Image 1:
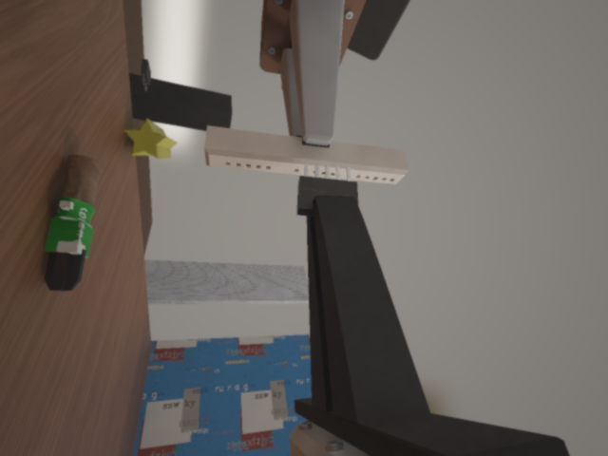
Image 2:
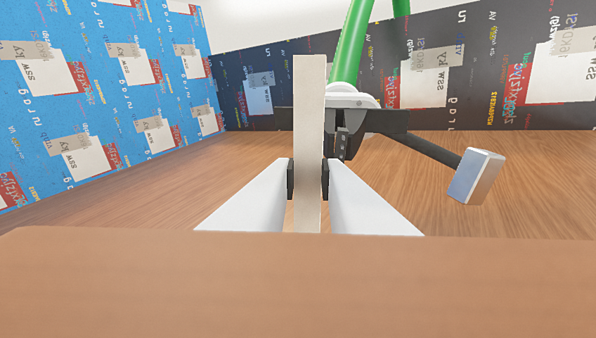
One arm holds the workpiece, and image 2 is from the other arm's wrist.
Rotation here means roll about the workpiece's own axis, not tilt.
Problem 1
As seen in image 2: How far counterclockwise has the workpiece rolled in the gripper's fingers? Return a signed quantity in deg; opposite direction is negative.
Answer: -4

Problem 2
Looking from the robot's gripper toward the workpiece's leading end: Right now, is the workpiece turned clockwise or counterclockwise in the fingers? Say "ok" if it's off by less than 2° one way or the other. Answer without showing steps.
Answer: Counterclockwise
